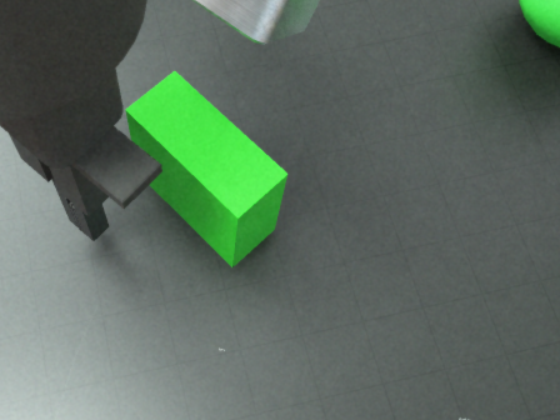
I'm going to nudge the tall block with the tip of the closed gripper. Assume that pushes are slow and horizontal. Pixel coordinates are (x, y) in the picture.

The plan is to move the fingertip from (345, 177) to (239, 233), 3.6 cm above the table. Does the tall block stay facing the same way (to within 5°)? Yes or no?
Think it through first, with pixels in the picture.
In the picture, it goes mostly left.
The center of mass is at (204, 173). Projected to the push's height, it's at (204, 167).
The push's line passes below the center of mass.
Pushing left, below the center of mass, turns it clockwise.
Answer: No
